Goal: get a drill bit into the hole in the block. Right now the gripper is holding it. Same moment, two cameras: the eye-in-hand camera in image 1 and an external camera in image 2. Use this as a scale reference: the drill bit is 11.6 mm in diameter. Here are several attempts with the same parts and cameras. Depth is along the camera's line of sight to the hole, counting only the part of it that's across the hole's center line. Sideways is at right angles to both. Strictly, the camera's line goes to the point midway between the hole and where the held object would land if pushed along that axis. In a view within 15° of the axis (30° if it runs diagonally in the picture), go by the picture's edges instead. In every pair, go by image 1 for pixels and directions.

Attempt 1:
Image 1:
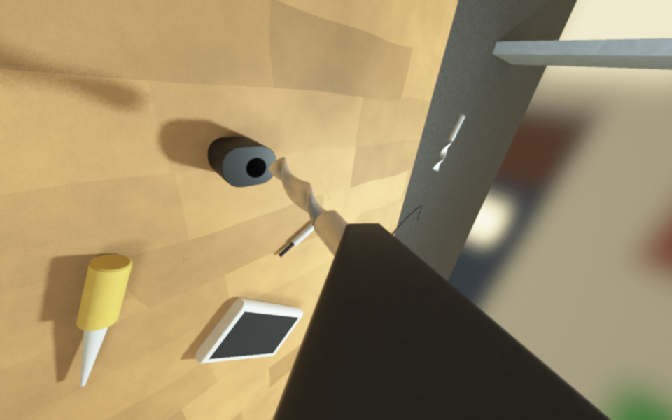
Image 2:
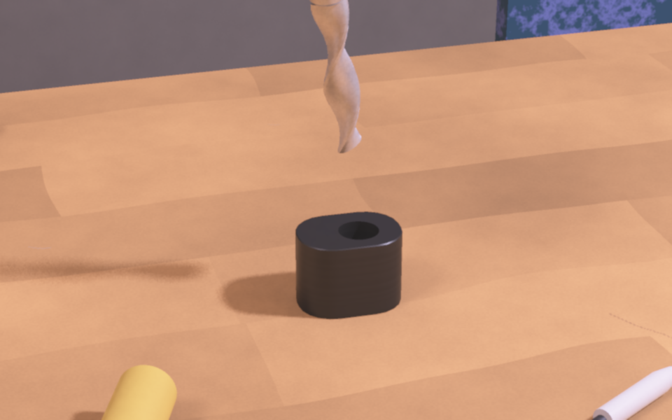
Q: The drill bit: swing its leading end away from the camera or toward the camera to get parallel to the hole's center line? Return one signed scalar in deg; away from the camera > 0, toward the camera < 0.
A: -4
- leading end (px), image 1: [277, 164]
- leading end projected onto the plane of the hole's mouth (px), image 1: [255, 151]

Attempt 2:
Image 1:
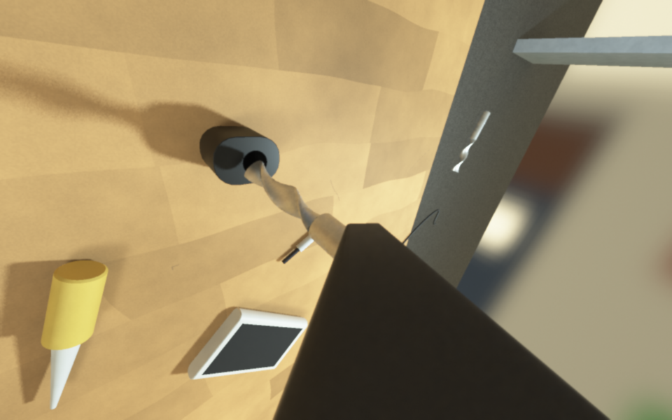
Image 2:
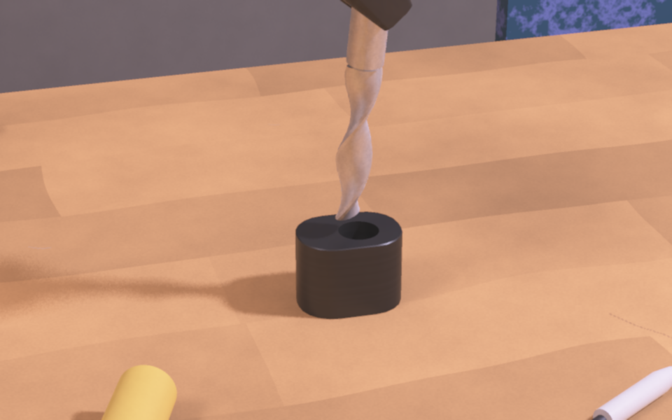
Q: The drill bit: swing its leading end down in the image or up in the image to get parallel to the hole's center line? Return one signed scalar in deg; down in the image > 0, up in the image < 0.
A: 6
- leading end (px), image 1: [253, 169]
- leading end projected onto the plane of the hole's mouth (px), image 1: [248, 164]
